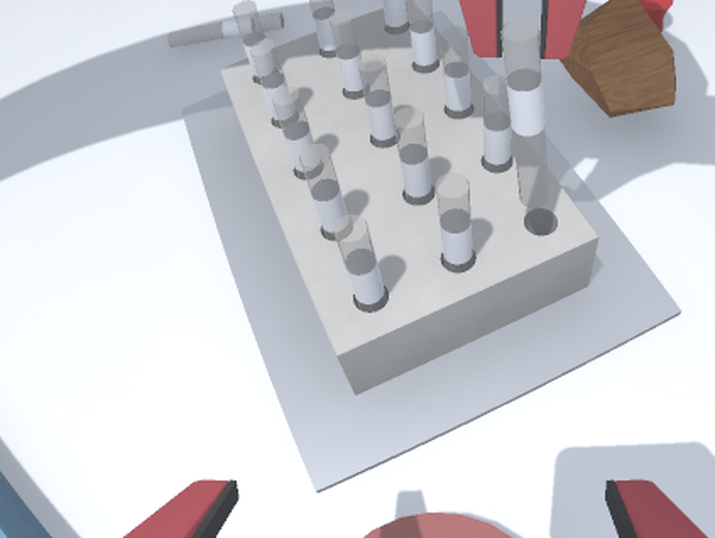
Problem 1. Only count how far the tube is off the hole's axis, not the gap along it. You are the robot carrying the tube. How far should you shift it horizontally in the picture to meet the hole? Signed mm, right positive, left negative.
+3.1 mm
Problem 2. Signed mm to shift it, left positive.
-3.1 mm
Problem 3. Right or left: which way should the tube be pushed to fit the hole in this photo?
It should be pushed to the right.
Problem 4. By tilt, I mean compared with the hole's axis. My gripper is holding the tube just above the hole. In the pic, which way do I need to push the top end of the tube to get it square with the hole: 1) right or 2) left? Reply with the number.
1
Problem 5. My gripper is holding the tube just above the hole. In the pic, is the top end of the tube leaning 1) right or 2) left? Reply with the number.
2
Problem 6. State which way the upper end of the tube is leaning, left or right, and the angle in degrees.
Left, 6 degrees
